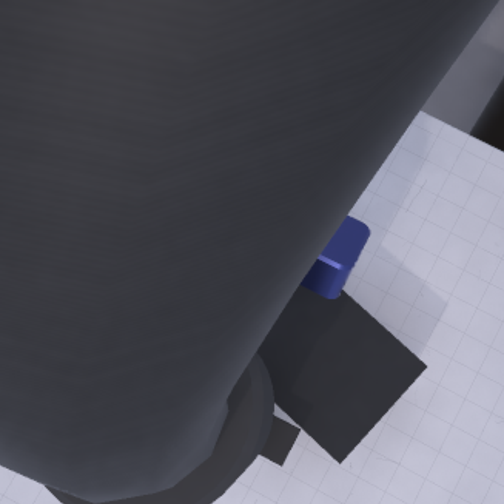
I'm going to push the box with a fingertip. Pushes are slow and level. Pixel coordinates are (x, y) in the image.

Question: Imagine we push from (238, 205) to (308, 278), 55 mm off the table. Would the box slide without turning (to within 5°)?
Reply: No.
